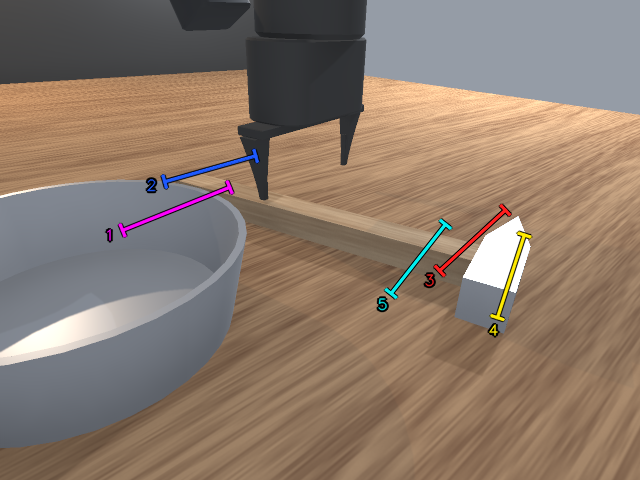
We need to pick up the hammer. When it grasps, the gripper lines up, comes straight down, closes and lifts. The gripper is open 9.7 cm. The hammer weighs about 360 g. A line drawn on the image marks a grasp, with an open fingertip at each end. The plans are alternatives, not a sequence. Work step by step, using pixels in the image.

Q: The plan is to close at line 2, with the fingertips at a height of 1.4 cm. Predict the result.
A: Open fingertips: (164, 181) and (255, 155)
Way in: clear.
Between the pads: nothing. They close 0.4 cm to the side of it.
Answer: The fingers miss it, and close on air.

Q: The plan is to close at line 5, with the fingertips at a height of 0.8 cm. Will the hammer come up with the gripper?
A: Open fingertips: (391, 293) and (445, 224)
Way in: clear.
The fingers overlap it by 1.0 cm from their tips.
Width at the pads: 2.0 cm
Once gripped, the pads press on it head-on.
Weight: about 360 g
Center of mass: (464, 262), 2.5 cm horizontally from the middle of where it's gripped
The pads can hold that.
Answer: Yes
